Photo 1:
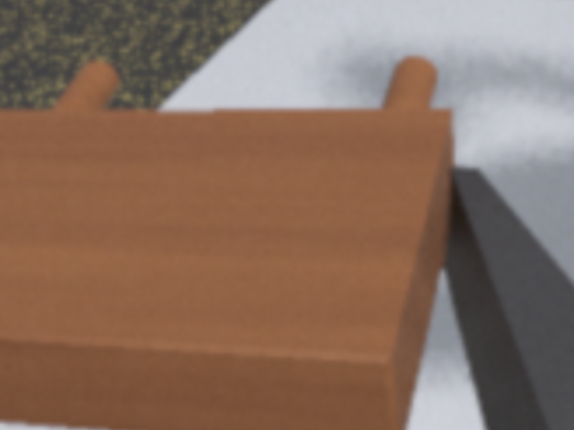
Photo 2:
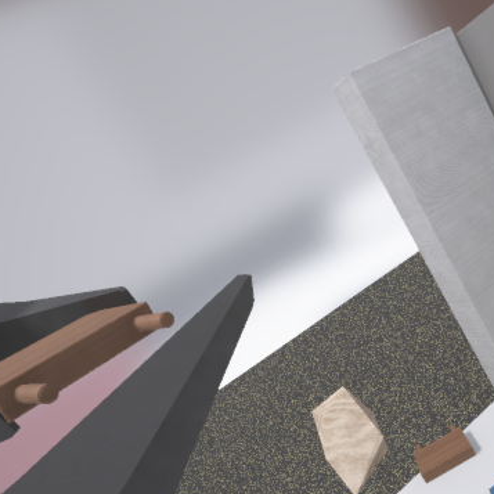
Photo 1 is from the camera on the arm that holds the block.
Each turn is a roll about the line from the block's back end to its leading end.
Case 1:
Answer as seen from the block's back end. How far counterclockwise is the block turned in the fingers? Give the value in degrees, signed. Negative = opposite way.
10
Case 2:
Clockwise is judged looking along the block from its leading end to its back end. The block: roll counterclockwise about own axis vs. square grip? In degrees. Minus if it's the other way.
-10
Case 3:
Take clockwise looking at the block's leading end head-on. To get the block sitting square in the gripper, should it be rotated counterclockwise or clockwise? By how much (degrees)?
counterclockwise, 10°
